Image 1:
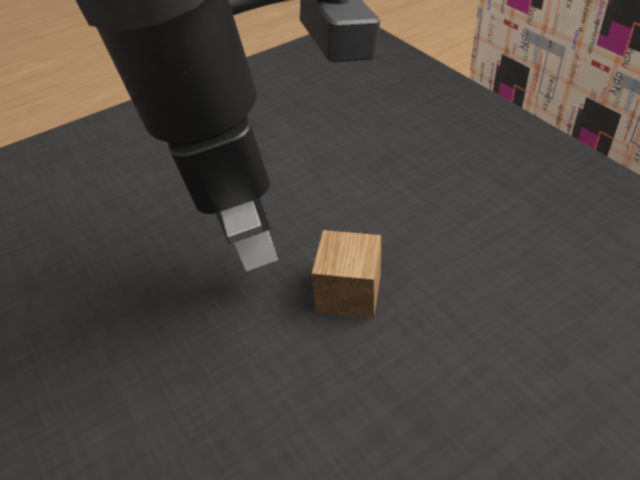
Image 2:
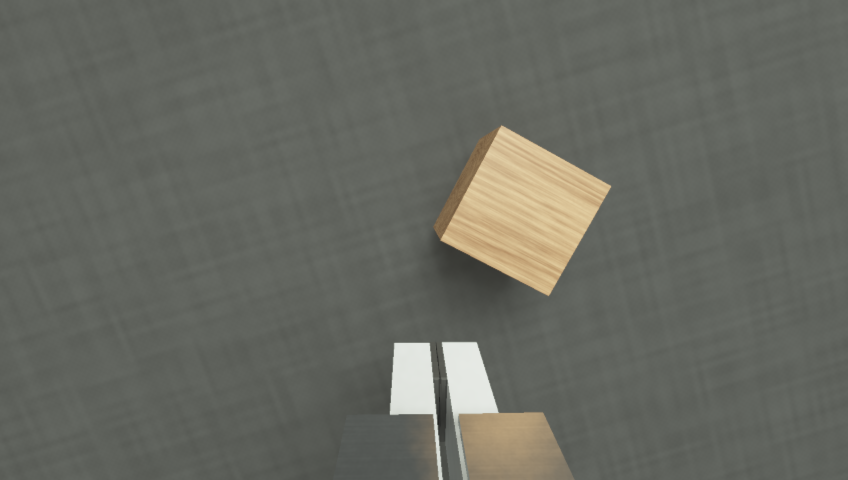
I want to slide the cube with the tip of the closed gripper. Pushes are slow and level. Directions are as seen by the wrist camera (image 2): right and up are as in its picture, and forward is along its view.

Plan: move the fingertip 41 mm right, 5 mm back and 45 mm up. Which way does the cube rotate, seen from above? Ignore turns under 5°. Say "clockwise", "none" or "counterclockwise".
counterclockwise

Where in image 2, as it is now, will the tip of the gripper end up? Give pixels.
(548, 248)

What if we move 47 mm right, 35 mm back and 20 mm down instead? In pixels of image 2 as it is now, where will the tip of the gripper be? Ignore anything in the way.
(603, 479)

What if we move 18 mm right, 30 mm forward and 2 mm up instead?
(474, 345)

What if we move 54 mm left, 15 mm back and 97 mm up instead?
(272, 92)

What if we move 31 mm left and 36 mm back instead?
(327, 410)

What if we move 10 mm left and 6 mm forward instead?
(408, 365)

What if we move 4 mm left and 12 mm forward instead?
(424, 361)

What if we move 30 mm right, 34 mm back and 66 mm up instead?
(542, 177)
